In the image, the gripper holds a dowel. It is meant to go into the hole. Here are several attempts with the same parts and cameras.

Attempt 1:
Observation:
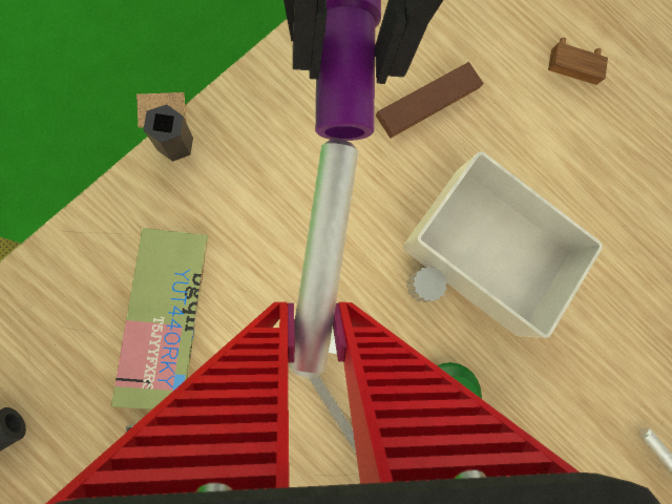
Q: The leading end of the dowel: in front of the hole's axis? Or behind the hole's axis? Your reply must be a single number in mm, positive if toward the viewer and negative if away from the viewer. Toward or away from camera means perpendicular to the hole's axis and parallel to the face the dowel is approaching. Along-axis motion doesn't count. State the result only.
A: -4.7

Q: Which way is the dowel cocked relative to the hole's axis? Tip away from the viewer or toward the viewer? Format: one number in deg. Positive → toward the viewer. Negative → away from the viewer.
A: -1
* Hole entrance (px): [344, 132]

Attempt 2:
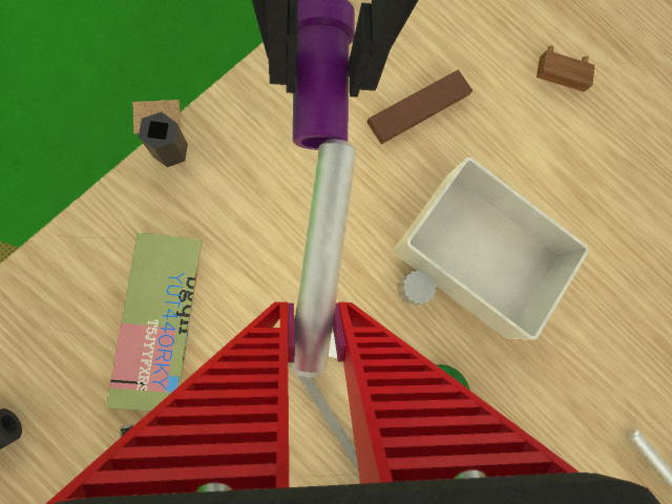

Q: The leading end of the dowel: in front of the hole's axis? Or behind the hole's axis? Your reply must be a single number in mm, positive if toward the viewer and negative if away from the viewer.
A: 2.0

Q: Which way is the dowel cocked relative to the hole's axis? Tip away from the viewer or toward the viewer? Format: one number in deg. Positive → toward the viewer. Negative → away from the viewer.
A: 0
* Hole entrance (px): [320, 142]

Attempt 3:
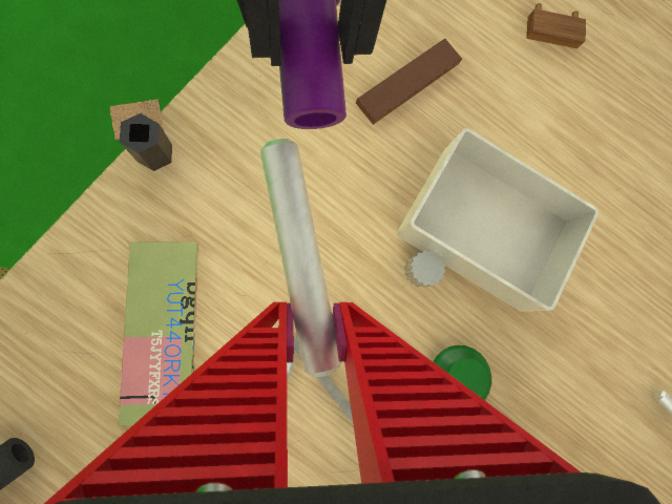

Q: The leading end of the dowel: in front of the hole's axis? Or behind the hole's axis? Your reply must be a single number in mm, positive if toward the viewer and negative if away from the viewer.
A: -9.7

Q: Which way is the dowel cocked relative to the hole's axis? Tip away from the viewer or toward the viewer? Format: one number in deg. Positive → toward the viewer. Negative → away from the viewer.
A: 1
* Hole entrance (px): [315, 120]

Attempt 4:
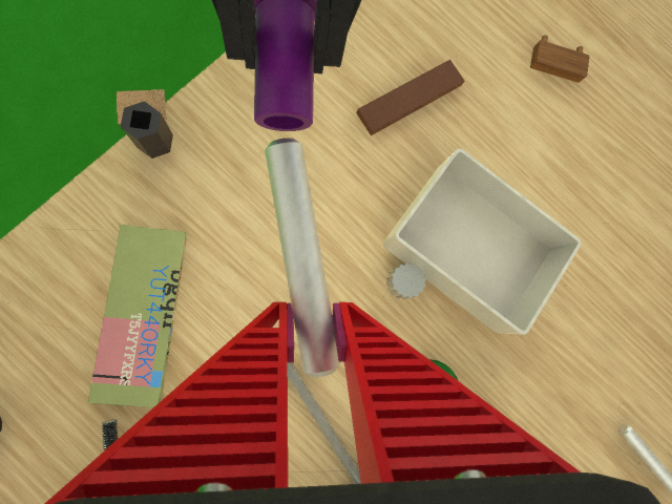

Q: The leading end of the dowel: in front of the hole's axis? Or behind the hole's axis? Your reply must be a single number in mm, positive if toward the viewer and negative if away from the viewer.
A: -2.2

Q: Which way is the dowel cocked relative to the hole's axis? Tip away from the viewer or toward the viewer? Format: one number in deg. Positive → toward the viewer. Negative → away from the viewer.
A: 1
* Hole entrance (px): [283, 122]

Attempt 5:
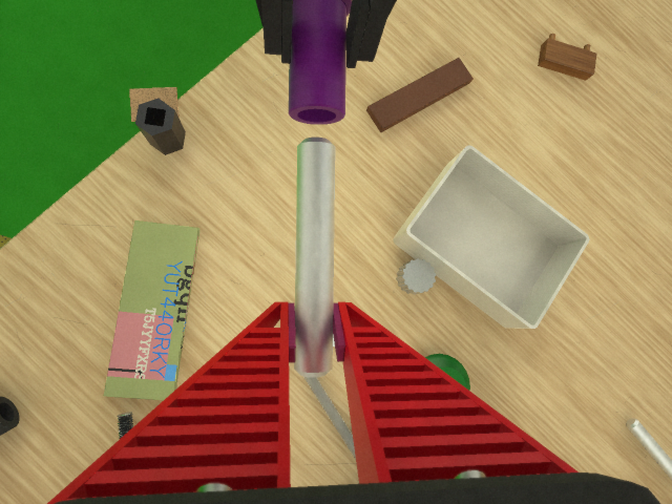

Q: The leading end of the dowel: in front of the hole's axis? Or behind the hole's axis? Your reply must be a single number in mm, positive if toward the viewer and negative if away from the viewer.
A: 0.0

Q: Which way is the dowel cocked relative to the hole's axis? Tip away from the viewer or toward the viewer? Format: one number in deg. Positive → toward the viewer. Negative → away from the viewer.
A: 0
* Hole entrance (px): [316, 115]
